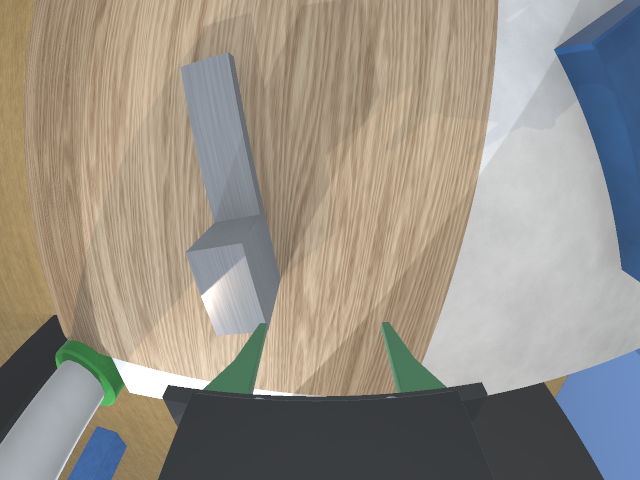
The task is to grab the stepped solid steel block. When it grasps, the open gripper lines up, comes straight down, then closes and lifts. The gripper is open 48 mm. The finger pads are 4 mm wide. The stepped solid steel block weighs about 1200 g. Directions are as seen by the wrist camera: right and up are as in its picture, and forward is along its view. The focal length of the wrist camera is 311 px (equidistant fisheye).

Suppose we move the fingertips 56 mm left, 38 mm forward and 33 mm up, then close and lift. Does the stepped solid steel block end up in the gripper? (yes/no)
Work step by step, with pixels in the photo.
Open fingertips: (182, 246) and (264, 245)
Their height above the table: 49 mm
Way in: clear.
The fingers overlap it by 13 mm from their tips.
Width at the pads: 32 mm
Once gripped, the pads press on it about 10° from head-on.
Weight: about 1200 g
Center of mass: (234, 229), 1 mm horizontally from the middle of where it's gripped
The pads can hold that.
Answer: yes

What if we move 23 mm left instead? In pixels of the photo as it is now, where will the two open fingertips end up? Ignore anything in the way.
(214, 323) and (325, 326)
